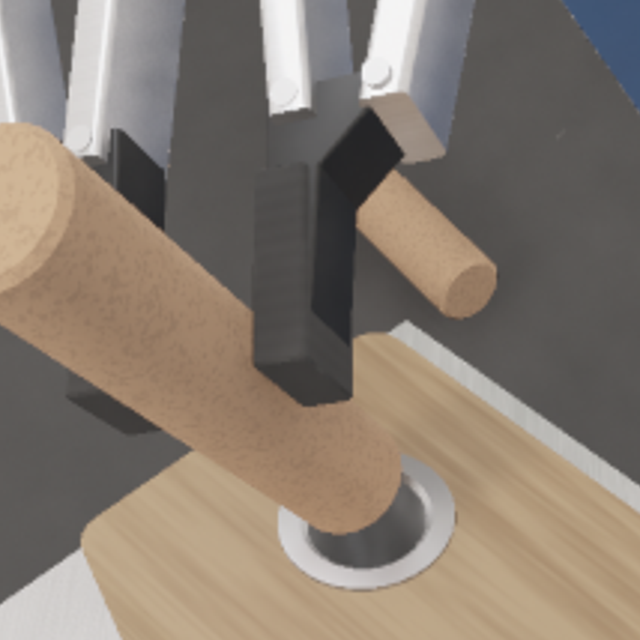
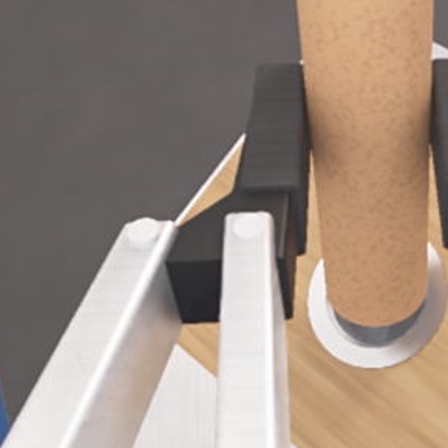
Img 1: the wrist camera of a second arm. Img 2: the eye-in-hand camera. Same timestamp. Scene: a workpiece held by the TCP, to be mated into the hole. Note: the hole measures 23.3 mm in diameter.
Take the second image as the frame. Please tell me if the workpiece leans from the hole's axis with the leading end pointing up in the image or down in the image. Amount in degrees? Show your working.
Leading end at (376, 288)
50 mm back along its center line: (369, 117)
If it were straight, that would be at (293, 209)
The difference has a component of 96.6 px up in the image
At about 5.03 px/mm, that's 96.6 / 5.03 = 19.2 mm
Its rear end leans asin(19.2 / 50) = 23° that way, so its leading end points down in the image
Final answer: Down, 23°
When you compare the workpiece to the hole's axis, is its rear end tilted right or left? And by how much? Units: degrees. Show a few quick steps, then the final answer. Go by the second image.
Leading end at (376, 288)
50 mm back along its center line: (369, 117)
If it were straight, that would be at (293, 209)
The difference has a component of 63.7 px right
At about 5.26 px/mm, that's 63.7 / 5.26 = 12.1 mm
Its rear end leans asin(12.1 / 50) = 14° that way, so its leading end points left
Final answer: Right, 14°
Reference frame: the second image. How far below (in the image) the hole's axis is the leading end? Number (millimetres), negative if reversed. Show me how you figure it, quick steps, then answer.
Leading end at (376, 288), hole at (376, 293)
Gap along the axis ≈ 9.3 mm
Pushed straight in, it lands at (387, 299)
Its miss has a component of 6.6 px down in the image
Scale that way ≈ 4.18 px/mm
Offset = 6.6 / 4.18 = 1.6 mm
Final answer: 1.6
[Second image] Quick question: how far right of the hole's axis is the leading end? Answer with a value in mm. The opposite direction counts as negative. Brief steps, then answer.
Leading end at (376, 288), hole at (376, 293)
Gap along the axis ≈ 9.3 mm
Pushed straight in, it lands at (387, 299)
Its miss has a component of 11.4 px right
Scale that way ≈ 4.09 px/mm
Offset = 11.4 / 4.09 = 2.8 mm
Final answer: 2.8
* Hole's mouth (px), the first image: (366, 516)
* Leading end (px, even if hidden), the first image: (348, 477)
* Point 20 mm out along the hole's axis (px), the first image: (355, 446)
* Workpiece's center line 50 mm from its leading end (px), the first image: (215, 376)
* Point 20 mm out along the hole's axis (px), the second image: (349, 268)
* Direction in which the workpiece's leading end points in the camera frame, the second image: [0.01, 0.77, 0.64]
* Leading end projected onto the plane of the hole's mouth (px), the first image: (353, 509)
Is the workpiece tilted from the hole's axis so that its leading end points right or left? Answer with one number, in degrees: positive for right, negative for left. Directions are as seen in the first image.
21
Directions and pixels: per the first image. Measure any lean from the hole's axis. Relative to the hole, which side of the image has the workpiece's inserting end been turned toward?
Right
